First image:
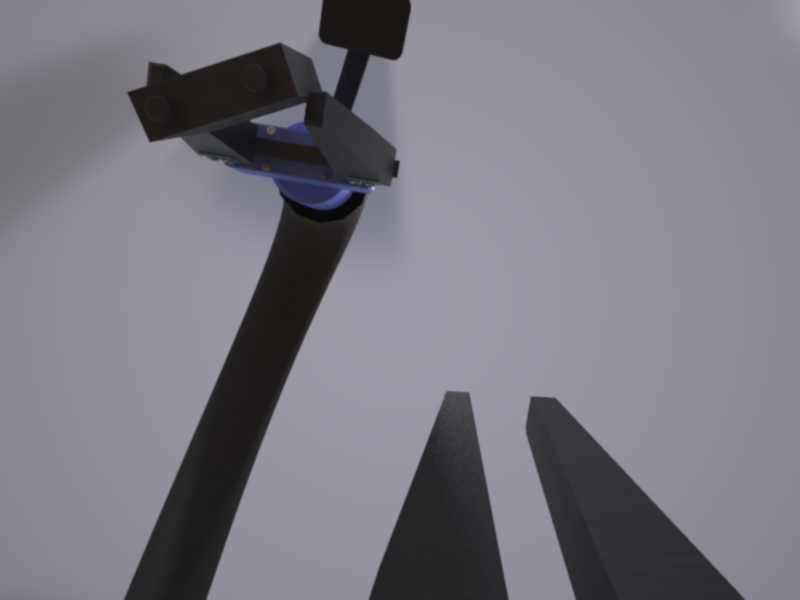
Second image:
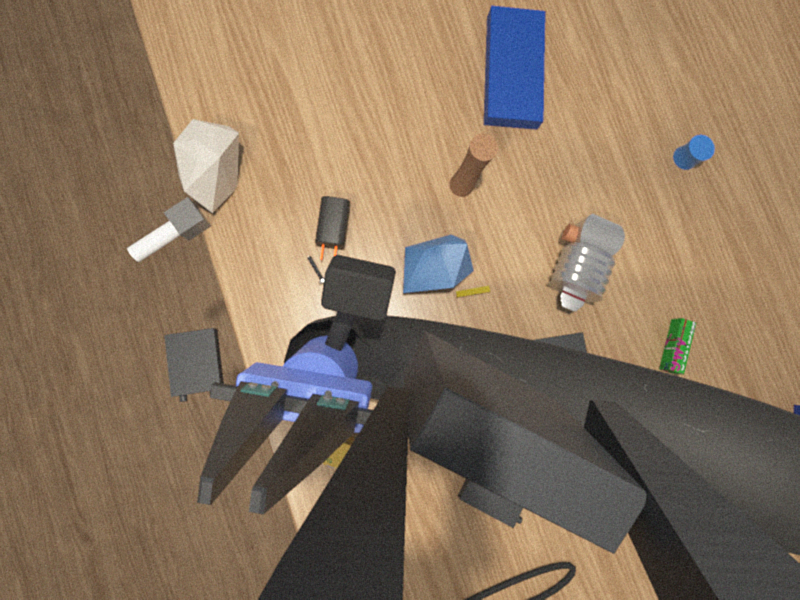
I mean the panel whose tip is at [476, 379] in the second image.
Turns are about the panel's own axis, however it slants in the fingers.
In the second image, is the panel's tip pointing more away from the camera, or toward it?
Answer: away
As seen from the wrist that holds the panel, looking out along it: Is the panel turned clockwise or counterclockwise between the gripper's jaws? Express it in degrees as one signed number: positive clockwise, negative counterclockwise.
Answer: 25
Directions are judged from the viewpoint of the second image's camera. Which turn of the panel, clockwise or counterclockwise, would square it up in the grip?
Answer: counterclockwise
